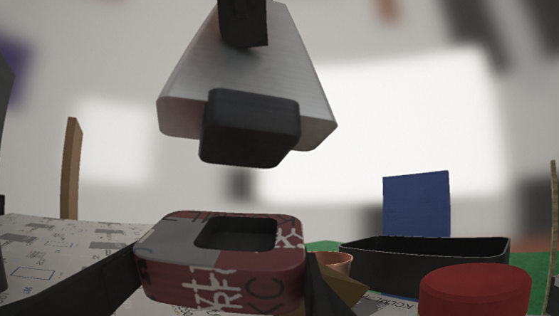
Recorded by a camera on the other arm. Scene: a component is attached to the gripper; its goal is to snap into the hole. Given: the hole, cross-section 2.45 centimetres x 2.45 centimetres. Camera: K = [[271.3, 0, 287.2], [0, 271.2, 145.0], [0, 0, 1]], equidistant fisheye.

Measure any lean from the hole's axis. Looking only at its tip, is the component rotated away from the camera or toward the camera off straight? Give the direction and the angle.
Toward the camera, 34°
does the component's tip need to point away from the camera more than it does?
yes
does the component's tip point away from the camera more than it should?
no
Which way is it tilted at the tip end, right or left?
left
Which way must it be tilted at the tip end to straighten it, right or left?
right
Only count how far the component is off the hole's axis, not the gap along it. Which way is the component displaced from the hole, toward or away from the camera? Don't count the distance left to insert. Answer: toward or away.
toward
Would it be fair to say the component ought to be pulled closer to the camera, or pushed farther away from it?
pushed
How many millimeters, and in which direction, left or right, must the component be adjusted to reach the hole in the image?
3 mm, left
